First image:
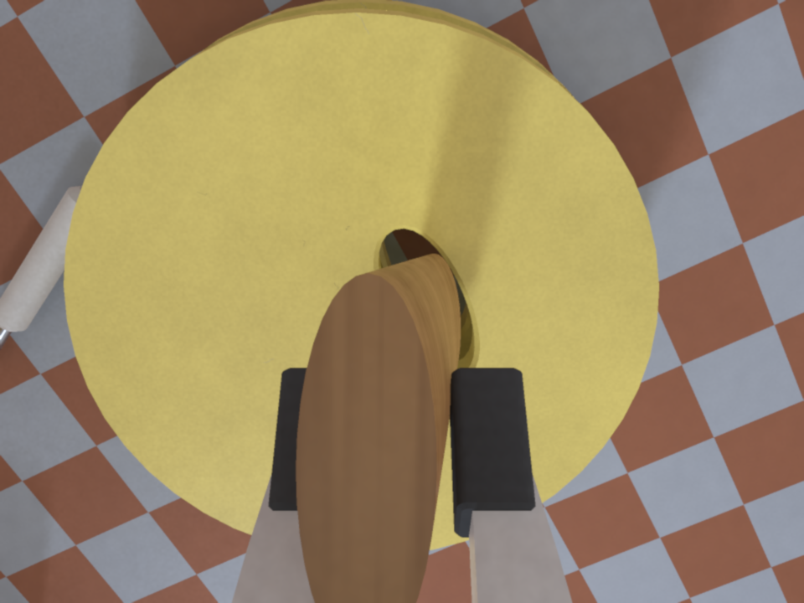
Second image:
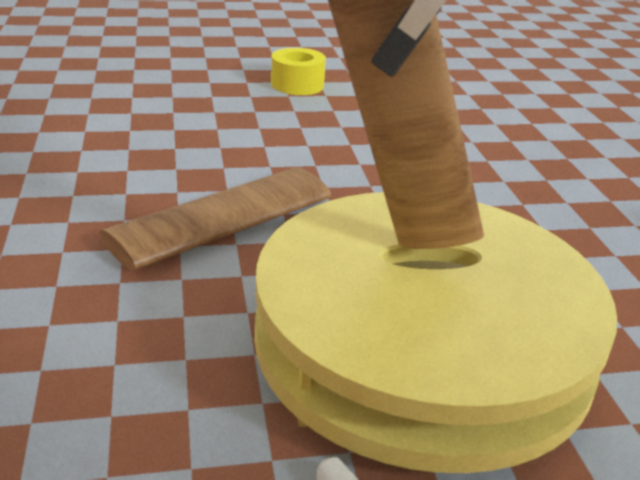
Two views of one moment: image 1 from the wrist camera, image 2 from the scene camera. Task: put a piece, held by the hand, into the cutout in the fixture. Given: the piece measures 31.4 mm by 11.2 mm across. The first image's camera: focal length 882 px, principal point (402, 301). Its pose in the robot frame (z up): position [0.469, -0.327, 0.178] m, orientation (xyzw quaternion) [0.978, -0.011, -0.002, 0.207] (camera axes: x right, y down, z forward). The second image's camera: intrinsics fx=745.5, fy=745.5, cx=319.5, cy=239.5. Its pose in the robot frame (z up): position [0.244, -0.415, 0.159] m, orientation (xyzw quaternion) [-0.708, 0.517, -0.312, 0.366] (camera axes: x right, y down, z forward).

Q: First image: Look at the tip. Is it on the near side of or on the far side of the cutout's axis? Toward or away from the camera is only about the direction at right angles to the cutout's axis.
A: Far side
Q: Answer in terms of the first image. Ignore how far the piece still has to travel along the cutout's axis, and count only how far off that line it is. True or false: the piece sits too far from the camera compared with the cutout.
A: True
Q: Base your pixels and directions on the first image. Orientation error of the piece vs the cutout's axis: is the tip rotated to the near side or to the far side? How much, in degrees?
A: Far side, 20°
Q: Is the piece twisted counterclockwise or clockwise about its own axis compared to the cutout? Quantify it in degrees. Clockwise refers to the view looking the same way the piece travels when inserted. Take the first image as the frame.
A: Clockwise, 22°
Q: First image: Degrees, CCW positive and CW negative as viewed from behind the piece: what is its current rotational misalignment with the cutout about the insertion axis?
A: -22°
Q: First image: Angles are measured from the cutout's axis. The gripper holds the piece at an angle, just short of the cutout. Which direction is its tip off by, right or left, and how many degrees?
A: Right, 3 degrees
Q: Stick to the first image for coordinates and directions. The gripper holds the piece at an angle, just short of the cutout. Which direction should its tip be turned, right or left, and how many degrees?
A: Left, 3 degrees
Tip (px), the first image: (432, 332)
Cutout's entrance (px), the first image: (427, 307)
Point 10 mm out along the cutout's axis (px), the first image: (429, 328)
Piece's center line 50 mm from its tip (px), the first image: (415, 368)
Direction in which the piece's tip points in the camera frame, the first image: [0.08, -0.07, 0.99]
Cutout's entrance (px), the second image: (431, 255)
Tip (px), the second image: (440, 239)
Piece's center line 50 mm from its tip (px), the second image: (408, 112)
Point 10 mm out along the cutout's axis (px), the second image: (435, 232)
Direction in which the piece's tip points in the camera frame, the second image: [0.29, 0.82, 0.50]
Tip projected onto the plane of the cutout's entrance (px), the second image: (437, 255)
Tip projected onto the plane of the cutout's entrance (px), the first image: (431, 317)
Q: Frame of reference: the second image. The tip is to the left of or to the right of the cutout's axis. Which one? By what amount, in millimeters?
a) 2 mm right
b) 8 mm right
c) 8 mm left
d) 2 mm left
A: a
